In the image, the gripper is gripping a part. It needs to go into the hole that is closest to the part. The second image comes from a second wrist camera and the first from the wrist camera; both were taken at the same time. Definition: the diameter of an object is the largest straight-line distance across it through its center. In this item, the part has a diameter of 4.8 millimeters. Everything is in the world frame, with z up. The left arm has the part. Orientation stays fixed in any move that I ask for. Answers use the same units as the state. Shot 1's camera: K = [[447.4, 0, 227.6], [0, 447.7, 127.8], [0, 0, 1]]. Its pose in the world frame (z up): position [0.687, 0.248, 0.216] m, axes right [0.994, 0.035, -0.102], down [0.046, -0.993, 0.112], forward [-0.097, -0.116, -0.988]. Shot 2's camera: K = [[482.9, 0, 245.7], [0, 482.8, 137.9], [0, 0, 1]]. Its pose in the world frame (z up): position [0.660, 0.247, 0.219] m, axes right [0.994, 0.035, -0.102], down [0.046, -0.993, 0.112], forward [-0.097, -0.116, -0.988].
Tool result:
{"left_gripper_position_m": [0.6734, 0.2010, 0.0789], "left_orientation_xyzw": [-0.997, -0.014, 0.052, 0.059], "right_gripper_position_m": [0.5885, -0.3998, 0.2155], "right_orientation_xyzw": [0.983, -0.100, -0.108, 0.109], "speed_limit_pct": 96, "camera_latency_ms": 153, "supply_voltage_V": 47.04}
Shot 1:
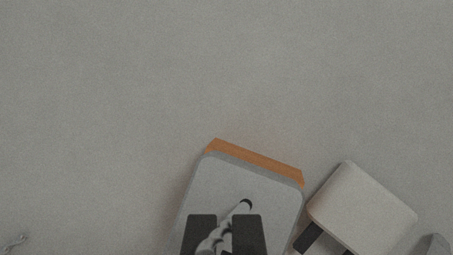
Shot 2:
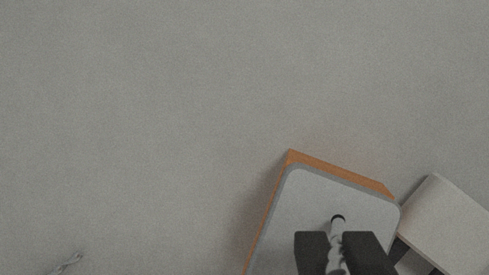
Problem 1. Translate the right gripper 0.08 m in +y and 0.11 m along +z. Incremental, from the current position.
[0.0000, 0.0800, 0.1100]
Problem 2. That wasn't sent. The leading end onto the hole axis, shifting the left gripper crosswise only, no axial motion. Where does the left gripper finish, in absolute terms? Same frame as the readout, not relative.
[0.6739, 0.2010, 0.0789]
